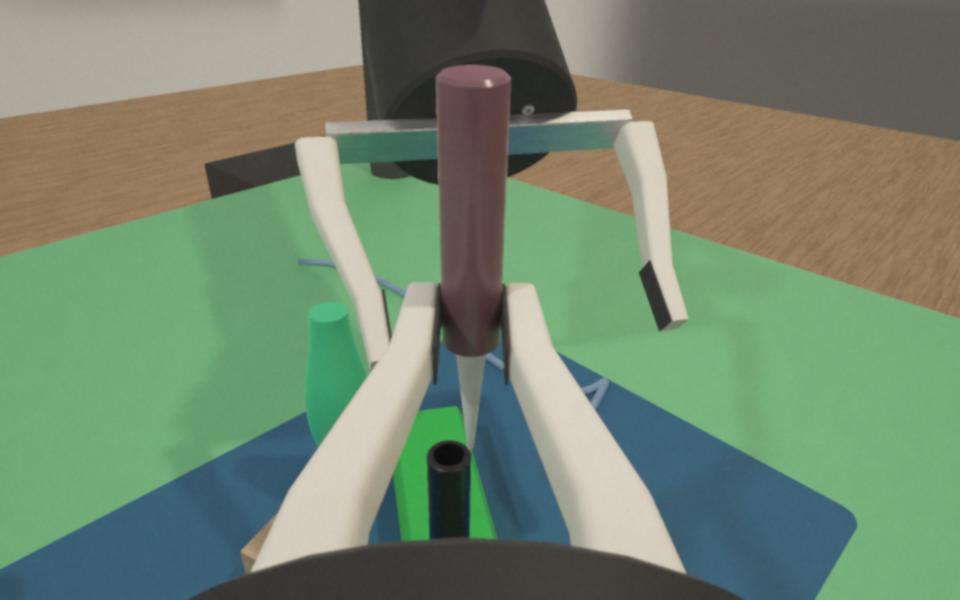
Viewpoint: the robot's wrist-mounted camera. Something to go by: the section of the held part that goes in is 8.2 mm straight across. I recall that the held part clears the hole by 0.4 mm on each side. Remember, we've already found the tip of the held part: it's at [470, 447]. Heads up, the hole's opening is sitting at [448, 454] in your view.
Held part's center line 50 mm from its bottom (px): [471, 301]
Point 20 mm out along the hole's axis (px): [448, 399]
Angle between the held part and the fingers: 90 deg
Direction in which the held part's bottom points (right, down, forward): [-0.01, 0.84, 0.54]

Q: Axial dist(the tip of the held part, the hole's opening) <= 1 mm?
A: Yes
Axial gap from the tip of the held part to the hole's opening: 0.2 mm
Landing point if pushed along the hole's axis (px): [470, 447]

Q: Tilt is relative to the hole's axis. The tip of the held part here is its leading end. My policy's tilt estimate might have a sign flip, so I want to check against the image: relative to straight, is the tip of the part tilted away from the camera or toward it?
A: The tip is tilted away from the camera.

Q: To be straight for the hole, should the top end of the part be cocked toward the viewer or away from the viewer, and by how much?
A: Away from the viewer, 3°

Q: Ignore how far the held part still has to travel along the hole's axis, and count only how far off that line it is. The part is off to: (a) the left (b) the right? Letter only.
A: b

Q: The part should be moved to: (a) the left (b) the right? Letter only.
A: a

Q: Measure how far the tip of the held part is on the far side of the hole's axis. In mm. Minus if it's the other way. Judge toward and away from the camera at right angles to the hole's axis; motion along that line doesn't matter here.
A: 2.7

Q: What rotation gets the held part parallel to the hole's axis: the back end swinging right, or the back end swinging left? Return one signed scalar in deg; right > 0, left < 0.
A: 0
